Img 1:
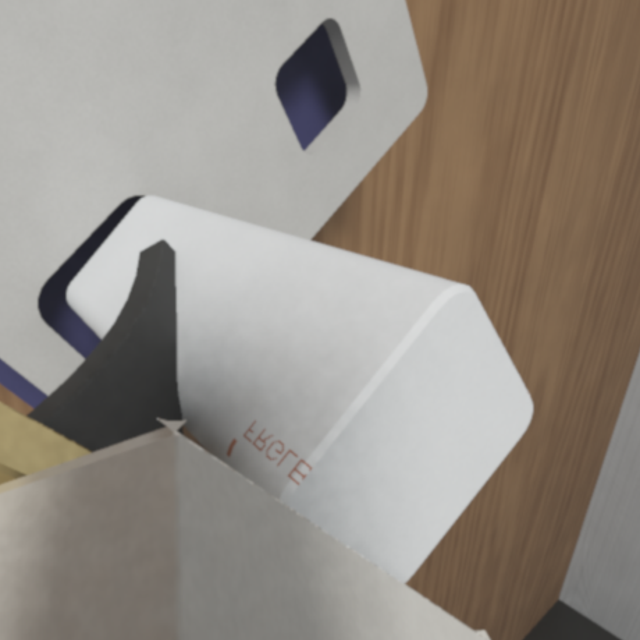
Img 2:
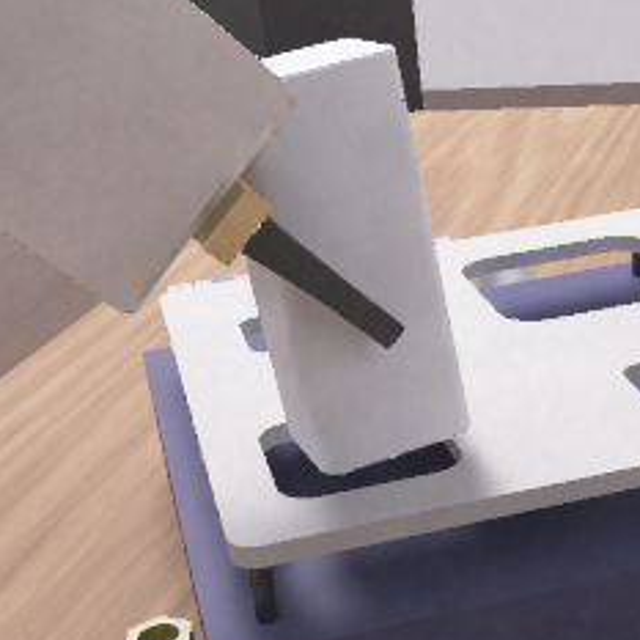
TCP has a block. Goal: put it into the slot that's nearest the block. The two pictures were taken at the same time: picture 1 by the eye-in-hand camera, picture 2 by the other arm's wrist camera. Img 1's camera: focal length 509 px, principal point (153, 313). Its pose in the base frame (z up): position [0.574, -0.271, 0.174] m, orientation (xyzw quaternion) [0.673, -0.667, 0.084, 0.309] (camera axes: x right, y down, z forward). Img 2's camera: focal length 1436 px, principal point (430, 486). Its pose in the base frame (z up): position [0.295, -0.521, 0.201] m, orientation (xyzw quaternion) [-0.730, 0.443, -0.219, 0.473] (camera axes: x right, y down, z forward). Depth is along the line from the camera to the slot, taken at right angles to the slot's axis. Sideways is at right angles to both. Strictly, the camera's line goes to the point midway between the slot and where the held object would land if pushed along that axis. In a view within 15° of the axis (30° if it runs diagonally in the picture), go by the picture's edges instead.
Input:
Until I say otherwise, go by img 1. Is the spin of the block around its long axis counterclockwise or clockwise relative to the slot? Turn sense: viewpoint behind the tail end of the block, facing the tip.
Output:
Counterclockwise
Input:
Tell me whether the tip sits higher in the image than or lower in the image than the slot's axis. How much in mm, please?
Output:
Higher, 5.0 mm
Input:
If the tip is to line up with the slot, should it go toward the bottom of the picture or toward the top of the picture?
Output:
Down
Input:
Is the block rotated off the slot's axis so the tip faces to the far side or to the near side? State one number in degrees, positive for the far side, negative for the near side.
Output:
5
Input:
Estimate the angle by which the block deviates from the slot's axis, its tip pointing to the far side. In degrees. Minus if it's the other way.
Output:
5
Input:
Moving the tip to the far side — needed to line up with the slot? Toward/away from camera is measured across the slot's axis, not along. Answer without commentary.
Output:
No
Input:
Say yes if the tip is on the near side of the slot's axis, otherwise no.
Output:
No
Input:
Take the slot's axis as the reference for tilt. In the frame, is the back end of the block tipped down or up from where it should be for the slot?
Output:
down
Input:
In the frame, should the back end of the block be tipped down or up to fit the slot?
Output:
up
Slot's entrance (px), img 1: (132, 295)
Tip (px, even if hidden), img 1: (150, 283)
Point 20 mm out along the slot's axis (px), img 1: (172, 317)
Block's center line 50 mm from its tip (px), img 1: (262, 355)
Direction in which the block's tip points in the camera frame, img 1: [-0.43, -0.32, 0.85]
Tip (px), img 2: (378, 431)
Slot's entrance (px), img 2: (357, 446)
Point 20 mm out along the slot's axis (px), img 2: (346, 366)
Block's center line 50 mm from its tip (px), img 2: (330, 222)
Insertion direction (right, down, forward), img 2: [0.10, 0.88, 0.46]
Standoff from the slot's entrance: 2.7 mm
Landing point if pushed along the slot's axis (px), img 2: (379, 441)
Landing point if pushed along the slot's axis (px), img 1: (144, 281)
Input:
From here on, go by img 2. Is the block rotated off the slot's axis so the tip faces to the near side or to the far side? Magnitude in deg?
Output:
Near side, 3 degrees
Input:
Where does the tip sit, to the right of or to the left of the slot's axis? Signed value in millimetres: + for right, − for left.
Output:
5.2
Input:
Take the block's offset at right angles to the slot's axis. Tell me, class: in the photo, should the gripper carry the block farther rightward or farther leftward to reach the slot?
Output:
It should carry it farther leftward.
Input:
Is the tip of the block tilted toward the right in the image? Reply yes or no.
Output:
yes
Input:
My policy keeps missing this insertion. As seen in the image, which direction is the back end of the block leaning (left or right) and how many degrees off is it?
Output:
Left, 5 degrees
